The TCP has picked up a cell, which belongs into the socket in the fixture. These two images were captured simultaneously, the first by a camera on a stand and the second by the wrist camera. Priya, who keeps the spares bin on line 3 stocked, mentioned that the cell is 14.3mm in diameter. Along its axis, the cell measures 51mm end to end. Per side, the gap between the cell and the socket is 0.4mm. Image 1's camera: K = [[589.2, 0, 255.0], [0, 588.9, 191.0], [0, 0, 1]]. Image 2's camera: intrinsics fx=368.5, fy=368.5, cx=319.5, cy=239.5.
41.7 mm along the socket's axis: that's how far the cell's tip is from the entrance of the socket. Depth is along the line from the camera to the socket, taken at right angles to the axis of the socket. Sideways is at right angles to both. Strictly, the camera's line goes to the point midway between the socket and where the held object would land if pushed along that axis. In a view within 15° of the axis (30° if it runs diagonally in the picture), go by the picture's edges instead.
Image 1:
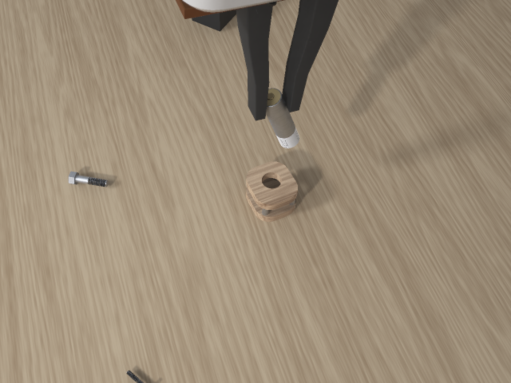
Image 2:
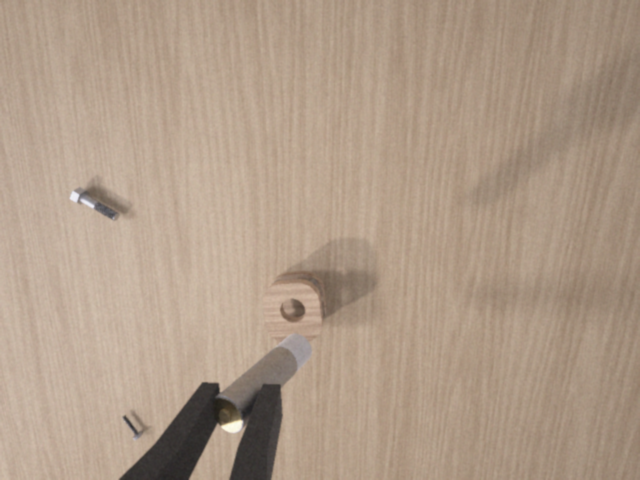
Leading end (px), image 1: (289, 139)
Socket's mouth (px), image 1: (271, 180)
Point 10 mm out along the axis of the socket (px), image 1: (272, 172)
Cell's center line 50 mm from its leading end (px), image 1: (270, 97)
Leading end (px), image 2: (298, 347)
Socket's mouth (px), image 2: (292, 310)
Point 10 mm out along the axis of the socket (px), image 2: (289, 318)
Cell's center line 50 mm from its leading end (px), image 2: (226, 415)
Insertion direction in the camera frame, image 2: [0.13, -0.23, 0.97]
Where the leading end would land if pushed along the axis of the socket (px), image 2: (312, 310)
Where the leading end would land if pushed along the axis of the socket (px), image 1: (285, 175)
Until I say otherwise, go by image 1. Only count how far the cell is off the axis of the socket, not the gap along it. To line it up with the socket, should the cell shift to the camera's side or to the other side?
the camera's side
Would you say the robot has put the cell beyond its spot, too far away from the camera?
Yes
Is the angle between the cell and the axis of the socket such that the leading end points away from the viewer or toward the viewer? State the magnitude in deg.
Away, 9°
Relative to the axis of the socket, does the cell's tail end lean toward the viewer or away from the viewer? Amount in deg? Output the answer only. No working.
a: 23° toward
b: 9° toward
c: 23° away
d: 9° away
b
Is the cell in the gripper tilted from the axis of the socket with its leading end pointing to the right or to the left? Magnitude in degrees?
Right, 17°
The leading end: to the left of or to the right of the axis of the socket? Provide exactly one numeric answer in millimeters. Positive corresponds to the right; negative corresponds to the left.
9.8
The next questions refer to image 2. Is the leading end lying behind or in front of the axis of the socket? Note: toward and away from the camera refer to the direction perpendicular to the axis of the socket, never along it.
In front
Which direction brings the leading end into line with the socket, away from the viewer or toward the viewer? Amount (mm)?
Away, 4.9 mm
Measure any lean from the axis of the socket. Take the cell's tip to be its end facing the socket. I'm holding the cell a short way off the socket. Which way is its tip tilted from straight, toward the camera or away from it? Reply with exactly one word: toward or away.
toward
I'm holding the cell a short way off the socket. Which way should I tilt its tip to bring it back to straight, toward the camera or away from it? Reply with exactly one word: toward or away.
away
